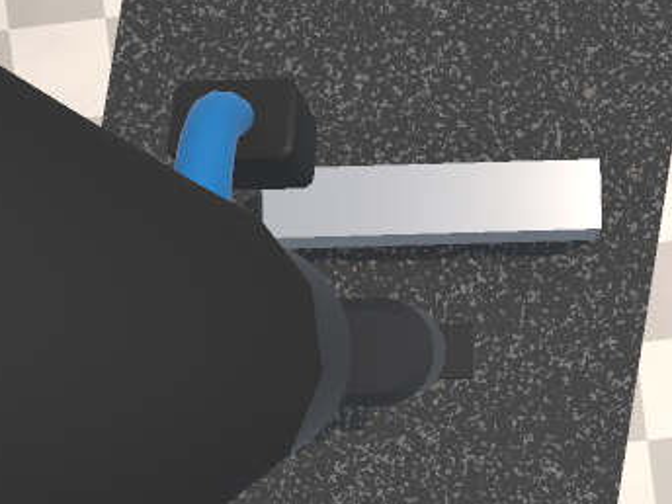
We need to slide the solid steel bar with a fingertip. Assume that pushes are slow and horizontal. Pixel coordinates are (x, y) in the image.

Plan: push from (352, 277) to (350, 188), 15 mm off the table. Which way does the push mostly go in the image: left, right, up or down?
up

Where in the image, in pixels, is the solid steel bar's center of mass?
(436, 206)

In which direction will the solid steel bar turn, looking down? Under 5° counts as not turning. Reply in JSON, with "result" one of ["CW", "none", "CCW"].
{"result": "CW"}
